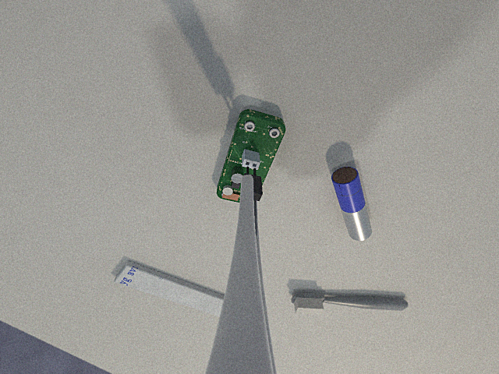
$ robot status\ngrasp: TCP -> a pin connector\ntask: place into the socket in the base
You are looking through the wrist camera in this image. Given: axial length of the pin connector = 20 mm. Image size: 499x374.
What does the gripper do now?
It's lined up and straight, so push it straight in.
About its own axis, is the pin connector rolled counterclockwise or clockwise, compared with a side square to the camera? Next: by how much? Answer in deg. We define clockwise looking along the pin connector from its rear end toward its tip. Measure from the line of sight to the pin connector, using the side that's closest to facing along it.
Can't tell exactly from this view: somewhere between 44° clockwise and 13° clockwise. A closer look or another angle would help.
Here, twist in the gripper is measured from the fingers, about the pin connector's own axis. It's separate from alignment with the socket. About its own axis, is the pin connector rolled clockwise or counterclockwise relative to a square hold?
Clockwise
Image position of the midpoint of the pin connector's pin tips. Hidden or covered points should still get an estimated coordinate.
(251, 168)
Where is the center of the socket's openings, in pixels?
(251, 164)
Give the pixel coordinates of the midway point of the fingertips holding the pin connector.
(249, 187)
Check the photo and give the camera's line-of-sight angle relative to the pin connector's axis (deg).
36°
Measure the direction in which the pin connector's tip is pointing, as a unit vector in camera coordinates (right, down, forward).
[-0.02, -0.64, 0.77]
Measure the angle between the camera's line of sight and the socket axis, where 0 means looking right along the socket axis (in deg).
35°
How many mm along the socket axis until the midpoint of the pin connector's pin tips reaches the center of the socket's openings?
2.8 mm
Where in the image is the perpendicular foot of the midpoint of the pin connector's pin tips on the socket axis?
(251, 167)
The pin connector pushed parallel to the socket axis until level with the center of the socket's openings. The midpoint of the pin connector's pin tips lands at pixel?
(250, 164)
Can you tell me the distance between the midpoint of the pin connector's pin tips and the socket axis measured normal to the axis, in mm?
0.2 mm
